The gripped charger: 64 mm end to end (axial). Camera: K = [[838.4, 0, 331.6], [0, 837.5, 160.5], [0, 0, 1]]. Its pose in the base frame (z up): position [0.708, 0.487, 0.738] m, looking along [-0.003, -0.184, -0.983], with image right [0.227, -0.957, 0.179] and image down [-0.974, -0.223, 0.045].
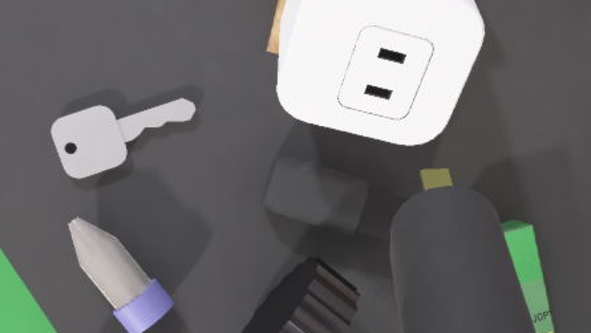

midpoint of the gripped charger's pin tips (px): (432, 193)
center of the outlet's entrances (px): (385, 74)
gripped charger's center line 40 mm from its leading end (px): (461, 317)
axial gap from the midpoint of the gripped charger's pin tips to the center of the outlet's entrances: 6.6 cm
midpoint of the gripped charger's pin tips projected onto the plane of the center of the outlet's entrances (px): (403, 61)
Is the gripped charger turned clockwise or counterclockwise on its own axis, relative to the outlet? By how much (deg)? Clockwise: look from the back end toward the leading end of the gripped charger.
counterclockwise, 18°
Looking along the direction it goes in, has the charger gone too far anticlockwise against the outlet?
Yes
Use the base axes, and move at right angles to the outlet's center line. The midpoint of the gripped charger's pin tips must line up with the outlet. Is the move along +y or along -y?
+y
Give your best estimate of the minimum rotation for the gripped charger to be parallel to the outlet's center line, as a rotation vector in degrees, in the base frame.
[0, 0, 0]
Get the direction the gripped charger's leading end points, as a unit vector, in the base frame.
[0.54, 0.01, -0.84]
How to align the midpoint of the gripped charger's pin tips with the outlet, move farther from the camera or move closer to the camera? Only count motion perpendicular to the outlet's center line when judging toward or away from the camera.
farther
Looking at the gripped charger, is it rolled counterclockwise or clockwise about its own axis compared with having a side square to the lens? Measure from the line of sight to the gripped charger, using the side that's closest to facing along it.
clockwise
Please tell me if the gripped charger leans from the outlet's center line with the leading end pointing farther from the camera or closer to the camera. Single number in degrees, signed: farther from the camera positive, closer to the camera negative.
-1
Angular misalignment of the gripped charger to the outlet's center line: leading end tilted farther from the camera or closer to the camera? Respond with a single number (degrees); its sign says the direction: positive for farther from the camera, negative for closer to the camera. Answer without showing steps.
-1
